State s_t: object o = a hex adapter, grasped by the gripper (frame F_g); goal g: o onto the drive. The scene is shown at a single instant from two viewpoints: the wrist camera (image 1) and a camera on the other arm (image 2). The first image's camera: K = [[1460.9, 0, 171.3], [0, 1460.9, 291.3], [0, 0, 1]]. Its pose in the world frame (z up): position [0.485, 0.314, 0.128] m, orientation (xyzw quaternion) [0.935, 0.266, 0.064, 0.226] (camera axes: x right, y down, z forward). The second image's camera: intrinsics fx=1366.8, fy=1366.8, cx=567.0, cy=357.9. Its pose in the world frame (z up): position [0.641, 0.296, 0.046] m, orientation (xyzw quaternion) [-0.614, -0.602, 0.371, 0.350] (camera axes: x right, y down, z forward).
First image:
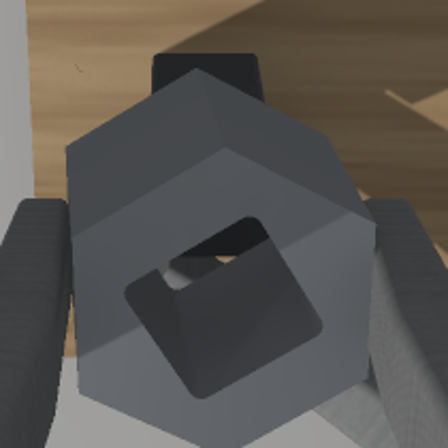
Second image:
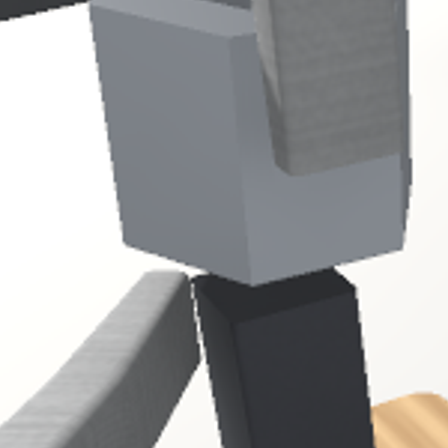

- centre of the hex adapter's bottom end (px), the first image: (196, 210)
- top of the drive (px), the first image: (210, 201)
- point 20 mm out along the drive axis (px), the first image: (215, 289)
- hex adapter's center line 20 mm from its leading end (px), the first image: (221, 297)
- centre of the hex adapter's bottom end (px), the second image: (275, 214)
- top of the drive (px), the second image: (272, 283)
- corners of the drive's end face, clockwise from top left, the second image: (188, 277), (308, 246), (359, 289), (232, 325)
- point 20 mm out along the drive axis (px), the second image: (242, 83)
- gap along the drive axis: 6.3 mm
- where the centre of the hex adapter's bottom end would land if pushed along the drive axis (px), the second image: (284, 273)
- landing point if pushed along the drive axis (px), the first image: (195, 185)
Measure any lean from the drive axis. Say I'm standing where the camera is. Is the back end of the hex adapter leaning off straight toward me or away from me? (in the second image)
Toward
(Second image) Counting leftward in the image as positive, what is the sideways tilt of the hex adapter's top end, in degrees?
-3°
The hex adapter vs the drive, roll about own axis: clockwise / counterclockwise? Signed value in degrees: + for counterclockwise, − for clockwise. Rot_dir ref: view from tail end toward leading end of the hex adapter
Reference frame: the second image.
+31
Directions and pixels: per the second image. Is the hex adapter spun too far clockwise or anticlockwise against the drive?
anticlockwise
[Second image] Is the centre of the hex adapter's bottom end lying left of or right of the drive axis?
right
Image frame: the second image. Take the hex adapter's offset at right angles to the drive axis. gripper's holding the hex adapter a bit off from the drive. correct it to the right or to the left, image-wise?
to the left
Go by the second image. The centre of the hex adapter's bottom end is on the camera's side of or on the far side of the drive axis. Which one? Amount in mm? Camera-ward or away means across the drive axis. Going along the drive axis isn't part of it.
far side, 2.0 mm
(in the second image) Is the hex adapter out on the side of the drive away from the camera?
Yes
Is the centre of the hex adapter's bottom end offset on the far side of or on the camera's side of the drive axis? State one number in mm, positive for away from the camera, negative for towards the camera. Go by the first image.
-1.9
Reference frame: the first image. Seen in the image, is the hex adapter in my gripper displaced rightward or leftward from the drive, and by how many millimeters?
Leftward, 1.4 mm
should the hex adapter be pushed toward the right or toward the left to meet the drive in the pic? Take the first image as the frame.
toward the right
